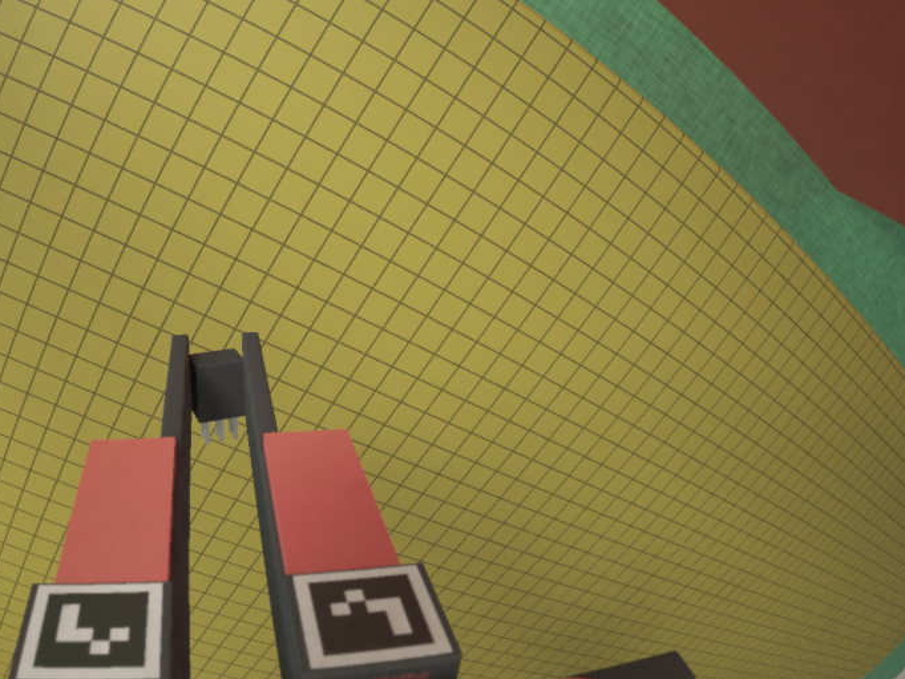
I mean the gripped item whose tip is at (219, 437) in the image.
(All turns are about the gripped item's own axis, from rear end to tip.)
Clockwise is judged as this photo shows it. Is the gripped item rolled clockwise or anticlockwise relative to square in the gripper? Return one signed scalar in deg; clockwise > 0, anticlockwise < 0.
-15
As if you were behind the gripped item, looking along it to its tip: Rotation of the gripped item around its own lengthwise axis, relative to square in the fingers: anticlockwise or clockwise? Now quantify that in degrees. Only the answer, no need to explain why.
Anticlockwise, 15°
